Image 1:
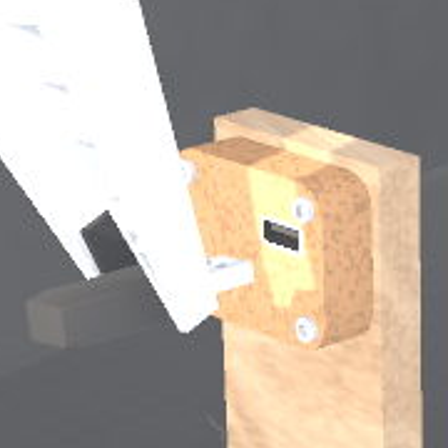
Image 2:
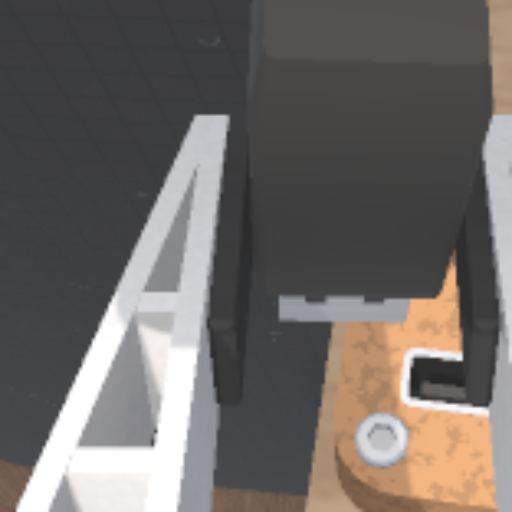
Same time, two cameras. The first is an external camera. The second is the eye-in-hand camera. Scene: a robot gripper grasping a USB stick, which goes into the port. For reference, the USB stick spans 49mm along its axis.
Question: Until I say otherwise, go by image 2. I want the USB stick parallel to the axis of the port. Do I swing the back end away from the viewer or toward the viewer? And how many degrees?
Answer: 1.4° toward
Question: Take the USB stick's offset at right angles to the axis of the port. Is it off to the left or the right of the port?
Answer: left
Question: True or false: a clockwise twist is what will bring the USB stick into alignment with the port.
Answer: True
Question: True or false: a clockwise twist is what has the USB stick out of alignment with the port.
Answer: False
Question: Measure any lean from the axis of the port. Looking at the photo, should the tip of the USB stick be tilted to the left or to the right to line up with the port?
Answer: To the right.
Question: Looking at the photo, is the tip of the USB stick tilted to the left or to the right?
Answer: To the left.
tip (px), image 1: (237, 268)
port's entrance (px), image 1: (281, 235)
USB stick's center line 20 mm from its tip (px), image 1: (160, 290)
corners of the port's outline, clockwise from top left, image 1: (263, 218), (299, 230), (300, 252), (264, 240)
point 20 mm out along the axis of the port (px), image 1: (210, 255)
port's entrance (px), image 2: (466, 383)
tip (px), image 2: (342, 300)
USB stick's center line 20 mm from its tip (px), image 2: (353, 206)
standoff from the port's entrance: 23.3 mm
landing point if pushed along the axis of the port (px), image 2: (344, 377)
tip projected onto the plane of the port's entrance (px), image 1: (321, 244)
